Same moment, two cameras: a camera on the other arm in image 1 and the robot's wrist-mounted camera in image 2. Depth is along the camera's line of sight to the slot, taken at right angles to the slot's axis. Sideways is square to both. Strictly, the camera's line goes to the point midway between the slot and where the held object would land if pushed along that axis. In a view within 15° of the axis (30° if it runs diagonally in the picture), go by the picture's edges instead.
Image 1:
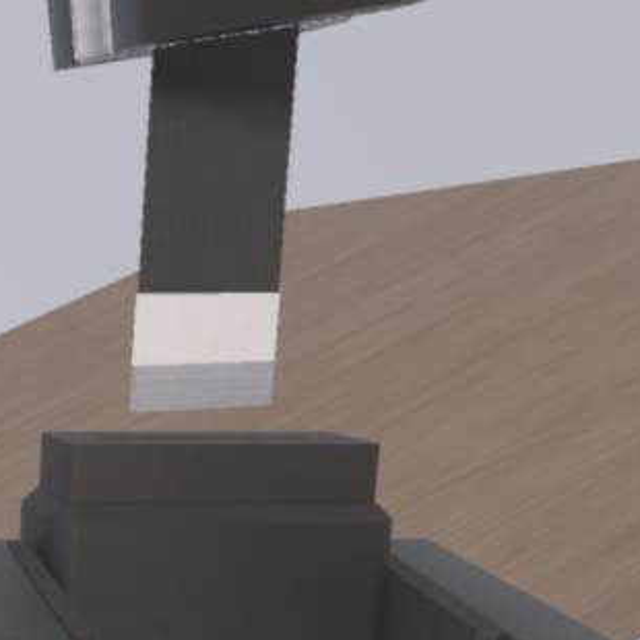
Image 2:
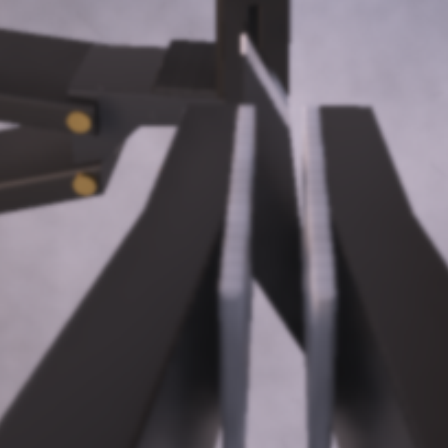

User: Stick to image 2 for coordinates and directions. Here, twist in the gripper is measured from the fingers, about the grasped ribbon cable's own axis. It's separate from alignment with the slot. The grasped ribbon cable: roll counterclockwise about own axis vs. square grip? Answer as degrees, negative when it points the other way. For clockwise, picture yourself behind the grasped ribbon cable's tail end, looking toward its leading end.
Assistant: 26

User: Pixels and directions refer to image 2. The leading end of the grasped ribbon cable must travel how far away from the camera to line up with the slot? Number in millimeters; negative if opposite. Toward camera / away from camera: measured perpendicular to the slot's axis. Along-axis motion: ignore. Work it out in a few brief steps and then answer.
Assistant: Image 2: leading end at [264, 61], slot at [254, 52]
Image 1: leading end at [201, 408], slot at [204, 437]
Let g be the gap along the axis, d the offset away from image 2's camera, and s the offset to the right in image 2
s ≈ 1.7 mm
In image 2 it looks 1.5 mm out along the axis: 0.51 g + 0.86 d - 0.01 s = 1.5
In image 1 it looks 2.6 mm out along the axis: 0.99 g + 0.04 d + 0.09 s = 2.6
Solving: g = 2.5 mm, d = 0.3 mm
Final answer: -0.3

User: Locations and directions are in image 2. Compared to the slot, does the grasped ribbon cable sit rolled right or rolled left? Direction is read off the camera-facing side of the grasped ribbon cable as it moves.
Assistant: left
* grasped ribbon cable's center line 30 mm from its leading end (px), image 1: [226, 54]
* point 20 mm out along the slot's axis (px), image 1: [221, 203]
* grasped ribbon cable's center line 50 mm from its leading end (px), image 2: [281, 282]
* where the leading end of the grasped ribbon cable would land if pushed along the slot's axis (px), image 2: [264, 53]
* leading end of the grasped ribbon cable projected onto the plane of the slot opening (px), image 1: [200, 435]

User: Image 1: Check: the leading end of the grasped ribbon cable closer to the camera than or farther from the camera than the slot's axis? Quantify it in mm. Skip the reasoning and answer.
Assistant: farther, 1.7 mm

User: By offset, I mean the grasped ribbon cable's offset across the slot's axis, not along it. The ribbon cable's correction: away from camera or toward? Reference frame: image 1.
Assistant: Toward the camera.
